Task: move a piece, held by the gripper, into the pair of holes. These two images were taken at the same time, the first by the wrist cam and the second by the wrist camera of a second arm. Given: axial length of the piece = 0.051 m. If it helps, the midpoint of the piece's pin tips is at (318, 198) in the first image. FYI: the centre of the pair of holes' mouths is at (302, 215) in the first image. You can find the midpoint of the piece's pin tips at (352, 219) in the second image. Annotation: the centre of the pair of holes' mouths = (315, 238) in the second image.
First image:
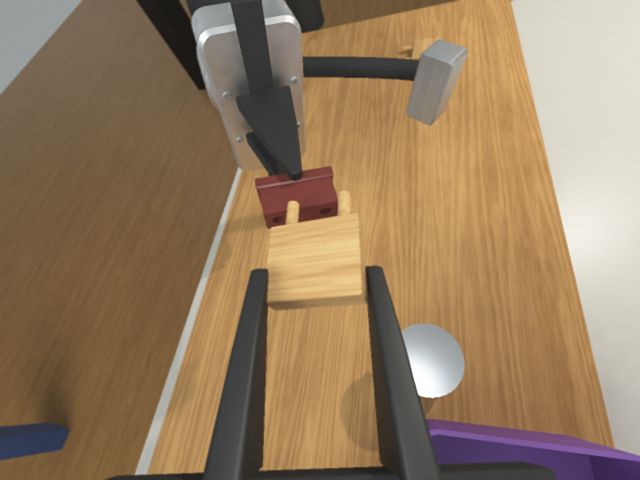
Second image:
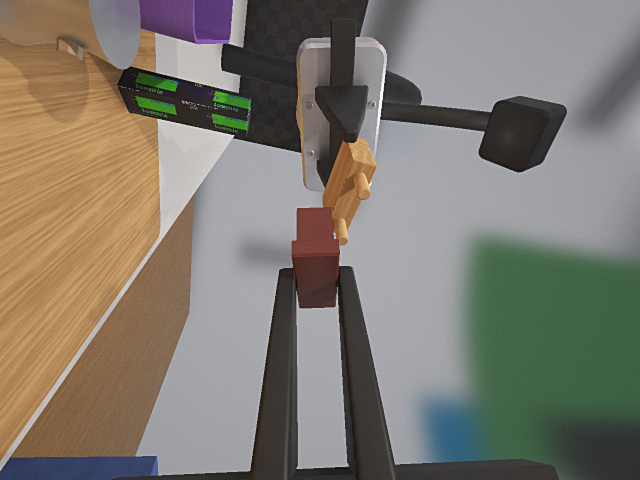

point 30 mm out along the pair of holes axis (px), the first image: (314, 265)
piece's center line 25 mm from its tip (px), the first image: (316, 244)
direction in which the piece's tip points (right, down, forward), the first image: [0.03, -0.87, 0.50]
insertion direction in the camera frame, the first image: [-0.22, -0.85, 0.48]
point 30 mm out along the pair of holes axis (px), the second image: (313, 192)
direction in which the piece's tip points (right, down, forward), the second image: [0.03, 0.61, -0.79]
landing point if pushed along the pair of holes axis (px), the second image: (353, 225)
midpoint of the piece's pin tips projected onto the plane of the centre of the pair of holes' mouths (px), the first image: (316, 193)
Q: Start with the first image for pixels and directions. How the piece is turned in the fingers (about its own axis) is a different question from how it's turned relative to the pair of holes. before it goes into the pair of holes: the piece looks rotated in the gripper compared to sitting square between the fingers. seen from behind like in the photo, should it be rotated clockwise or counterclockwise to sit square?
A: clockwise
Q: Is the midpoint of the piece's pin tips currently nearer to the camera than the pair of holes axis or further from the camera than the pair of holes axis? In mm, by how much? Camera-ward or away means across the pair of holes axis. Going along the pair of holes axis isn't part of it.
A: 15.6 mm nearer
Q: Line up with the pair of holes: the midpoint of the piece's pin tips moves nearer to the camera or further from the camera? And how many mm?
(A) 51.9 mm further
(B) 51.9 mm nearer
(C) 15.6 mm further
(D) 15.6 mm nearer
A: C
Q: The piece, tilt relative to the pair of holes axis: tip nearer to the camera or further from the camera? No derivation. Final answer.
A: further
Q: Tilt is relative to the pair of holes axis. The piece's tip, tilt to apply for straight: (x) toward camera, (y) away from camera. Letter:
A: x
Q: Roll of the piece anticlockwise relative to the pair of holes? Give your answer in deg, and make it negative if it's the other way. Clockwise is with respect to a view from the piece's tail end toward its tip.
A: 19
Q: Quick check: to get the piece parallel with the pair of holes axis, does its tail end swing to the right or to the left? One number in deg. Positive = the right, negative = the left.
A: 14
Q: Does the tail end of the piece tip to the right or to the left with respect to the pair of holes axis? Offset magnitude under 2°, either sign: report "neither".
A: left
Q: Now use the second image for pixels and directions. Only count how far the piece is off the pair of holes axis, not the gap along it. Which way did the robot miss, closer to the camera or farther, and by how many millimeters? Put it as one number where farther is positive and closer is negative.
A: -6.5 mm
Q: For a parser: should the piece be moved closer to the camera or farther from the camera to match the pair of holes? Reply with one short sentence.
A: It should be moved farther from the camera.
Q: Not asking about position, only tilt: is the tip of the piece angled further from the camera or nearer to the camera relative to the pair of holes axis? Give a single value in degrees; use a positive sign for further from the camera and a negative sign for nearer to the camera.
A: -14
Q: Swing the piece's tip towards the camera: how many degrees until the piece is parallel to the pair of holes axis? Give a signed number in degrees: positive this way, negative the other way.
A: -14
